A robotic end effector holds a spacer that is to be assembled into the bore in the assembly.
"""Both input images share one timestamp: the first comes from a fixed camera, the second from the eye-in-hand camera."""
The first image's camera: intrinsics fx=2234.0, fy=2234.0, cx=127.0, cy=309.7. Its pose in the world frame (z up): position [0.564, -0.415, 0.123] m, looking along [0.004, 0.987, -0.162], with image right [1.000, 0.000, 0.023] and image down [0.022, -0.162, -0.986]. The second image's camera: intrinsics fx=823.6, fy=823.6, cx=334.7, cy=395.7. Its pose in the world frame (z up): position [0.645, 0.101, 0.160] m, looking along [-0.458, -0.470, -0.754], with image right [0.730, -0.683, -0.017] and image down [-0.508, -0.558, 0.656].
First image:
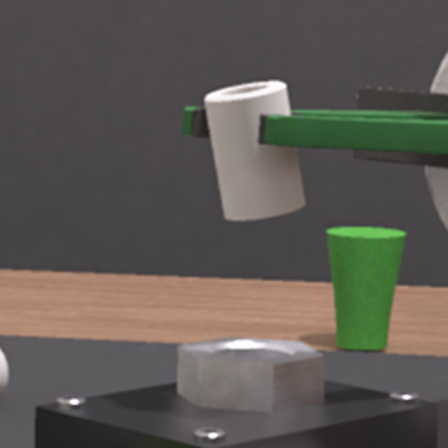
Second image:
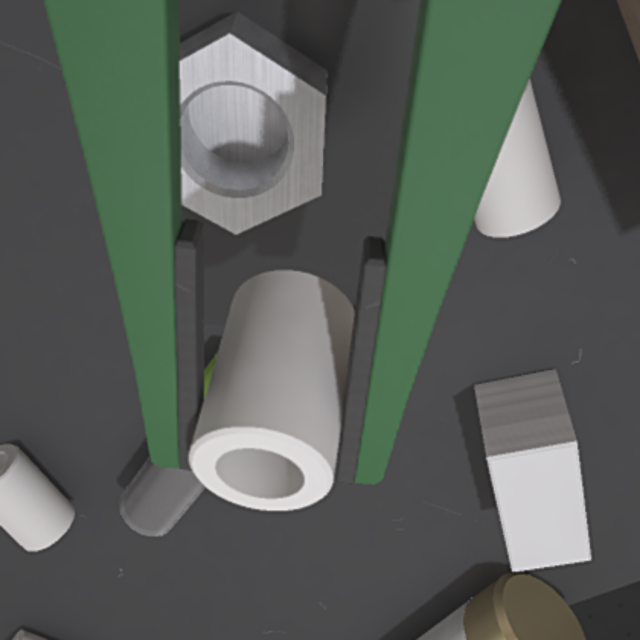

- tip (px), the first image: (265, 210)
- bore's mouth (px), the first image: (251, 350)
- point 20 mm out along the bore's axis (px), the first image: (254, 261)
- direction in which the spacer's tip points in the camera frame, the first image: [0.18, 0.96, 0.22]
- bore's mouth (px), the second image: (233, 142)
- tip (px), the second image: (293, 317)
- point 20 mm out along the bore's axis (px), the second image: (217, 202)
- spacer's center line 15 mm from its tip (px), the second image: (275, 401)
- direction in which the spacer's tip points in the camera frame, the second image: [0.12, -0.78, 0.62]
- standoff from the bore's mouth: 33 mm
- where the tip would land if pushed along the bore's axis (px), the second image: (304, 202)
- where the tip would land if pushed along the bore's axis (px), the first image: (260, 362)
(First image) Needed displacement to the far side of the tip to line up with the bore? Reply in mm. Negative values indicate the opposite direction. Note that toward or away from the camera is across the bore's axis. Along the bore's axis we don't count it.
15
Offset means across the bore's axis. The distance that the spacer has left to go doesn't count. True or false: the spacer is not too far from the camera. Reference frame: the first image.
True
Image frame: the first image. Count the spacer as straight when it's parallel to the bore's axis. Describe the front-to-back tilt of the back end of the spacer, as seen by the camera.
Leaning toward the camera
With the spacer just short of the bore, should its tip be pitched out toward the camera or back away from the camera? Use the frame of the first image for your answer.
Out toward the camera
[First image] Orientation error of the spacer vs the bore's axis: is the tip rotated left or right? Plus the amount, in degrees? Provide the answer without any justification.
right, 11°
